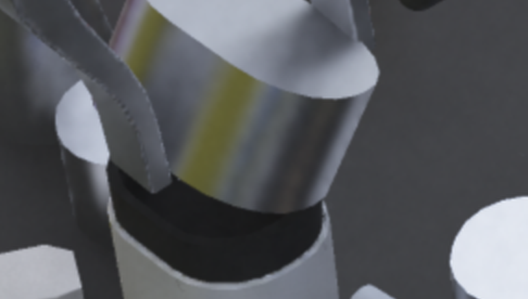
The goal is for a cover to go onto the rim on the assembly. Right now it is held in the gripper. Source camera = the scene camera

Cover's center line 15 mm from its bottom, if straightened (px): (201, 79)
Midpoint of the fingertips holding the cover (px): (247, 108)
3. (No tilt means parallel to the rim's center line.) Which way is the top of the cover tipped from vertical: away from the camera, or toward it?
away
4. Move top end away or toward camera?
toward
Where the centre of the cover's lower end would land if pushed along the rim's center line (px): (217, 181)
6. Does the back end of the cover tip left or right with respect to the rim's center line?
Right
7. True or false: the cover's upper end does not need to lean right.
true
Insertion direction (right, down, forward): [-0.01, 0.74, 0.67]
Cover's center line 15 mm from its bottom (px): (236, 76)
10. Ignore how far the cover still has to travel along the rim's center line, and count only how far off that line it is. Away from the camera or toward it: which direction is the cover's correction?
Away from the camera.
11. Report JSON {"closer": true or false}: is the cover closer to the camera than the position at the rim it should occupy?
{"closer": true}
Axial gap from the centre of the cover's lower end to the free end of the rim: 11.3 mm
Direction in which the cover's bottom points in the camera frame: [-0.43, 0.80, 0.43]
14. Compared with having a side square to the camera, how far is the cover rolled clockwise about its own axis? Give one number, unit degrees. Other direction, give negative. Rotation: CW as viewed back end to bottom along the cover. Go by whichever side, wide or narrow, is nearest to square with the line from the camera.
26
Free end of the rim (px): (212, 175)
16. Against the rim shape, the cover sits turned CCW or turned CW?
CCW
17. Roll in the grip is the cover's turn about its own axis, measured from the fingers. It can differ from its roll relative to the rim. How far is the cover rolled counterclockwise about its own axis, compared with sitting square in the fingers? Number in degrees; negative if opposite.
11
